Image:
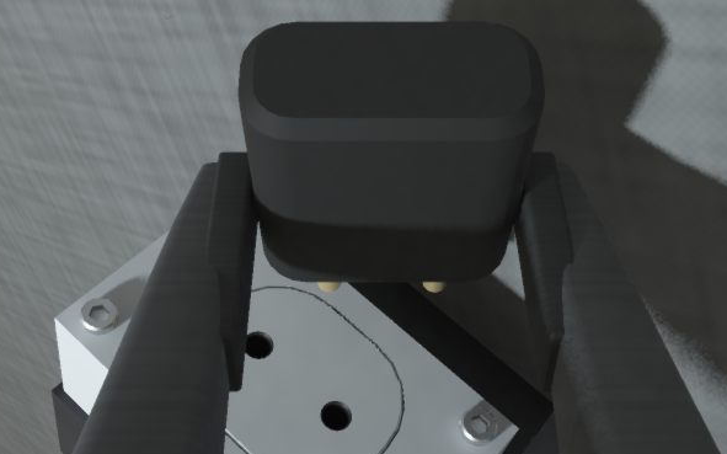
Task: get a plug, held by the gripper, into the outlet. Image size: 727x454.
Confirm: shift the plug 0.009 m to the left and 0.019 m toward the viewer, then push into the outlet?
Not yet. Tilt the plug's tail end 7.5° to the right and 8.1° away from the viewer, pivoting on its tip. Turn it 41.6° clockwise, as seen from its tail end. Then make that move, and guide it straight in.

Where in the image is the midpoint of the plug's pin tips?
[381, 282]

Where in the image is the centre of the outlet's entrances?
[296, 379]

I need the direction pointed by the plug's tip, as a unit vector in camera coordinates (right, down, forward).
[0.00, 0.53, 0.85]

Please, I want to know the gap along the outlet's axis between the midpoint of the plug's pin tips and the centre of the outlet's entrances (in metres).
0.009 m

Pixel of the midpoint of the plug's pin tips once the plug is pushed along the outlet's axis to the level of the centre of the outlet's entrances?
[373, 306]

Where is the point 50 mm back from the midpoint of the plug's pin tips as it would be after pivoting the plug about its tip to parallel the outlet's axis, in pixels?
[444, 104]
